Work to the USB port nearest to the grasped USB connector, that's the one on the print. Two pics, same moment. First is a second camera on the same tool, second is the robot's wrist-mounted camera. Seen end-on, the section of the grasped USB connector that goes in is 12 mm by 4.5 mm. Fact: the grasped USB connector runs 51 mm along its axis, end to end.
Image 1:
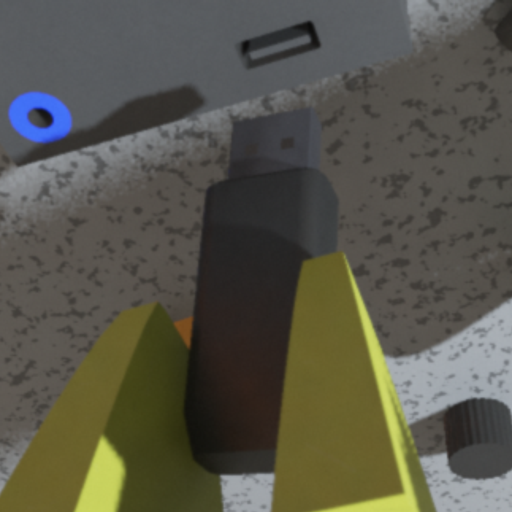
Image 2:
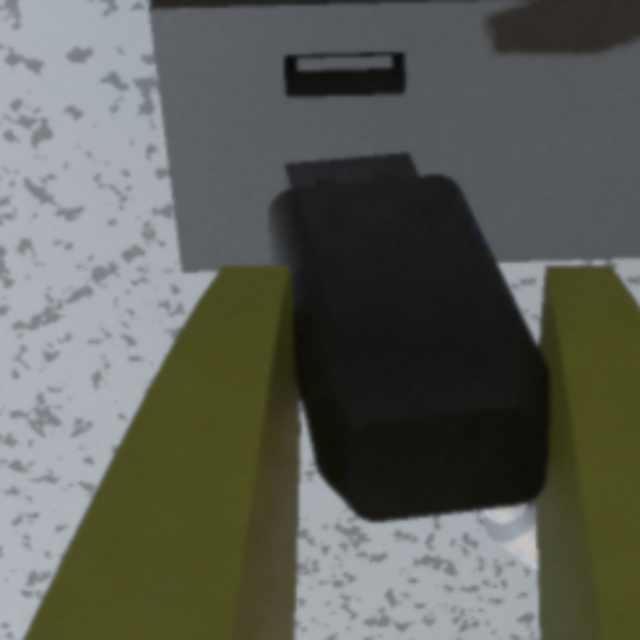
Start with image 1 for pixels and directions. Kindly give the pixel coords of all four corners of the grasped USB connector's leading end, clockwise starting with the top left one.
(232, 120), (312, 105), (322, 125), (243, 139)

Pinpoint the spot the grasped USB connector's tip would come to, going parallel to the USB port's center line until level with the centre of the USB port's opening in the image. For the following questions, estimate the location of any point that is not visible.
(277, 44)

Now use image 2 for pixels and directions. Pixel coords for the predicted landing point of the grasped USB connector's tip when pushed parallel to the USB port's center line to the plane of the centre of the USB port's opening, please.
(344, 76)

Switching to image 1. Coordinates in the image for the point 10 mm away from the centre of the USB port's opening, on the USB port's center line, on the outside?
(277, 86)

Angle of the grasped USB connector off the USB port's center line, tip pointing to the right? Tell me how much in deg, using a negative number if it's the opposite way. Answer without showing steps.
2.9

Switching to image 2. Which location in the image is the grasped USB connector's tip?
(348, 179)

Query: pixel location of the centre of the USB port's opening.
(345, 74)

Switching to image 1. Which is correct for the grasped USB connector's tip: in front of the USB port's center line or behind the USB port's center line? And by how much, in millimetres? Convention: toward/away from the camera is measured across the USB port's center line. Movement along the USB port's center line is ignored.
0 mm

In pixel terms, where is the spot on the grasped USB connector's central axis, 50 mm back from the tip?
(253, 456)

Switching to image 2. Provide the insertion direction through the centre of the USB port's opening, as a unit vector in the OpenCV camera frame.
[-0.05, -0.68, 0.73]

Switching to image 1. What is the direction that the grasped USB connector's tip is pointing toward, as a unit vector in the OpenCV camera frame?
[0.07, -0.91, 0.40]

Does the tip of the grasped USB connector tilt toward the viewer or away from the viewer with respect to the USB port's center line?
toward

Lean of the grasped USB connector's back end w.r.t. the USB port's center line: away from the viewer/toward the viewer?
away

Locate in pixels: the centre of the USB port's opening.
(277, 45)

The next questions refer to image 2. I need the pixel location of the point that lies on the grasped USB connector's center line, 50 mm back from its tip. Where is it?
(446, 459)

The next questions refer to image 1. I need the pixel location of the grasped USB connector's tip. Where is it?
(277, 122)

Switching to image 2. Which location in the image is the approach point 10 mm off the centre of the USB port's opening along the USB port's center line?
(347, 128)

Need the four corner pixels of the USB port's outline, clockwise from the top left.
(282, 54), (406, 51), (406, 94), (285, 98)

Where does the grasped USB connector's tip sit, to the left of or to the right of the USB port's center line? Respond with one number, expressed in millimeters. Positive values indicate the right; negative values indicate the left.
0

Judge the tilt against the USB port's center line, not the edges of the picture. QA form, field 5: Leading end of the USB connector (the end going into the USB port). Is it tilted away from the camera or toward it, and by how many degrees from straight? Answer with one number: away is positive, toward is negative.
11.7°

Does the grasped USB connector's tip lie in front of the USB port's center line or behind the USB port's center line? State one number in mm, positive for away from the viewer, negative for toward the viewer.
0
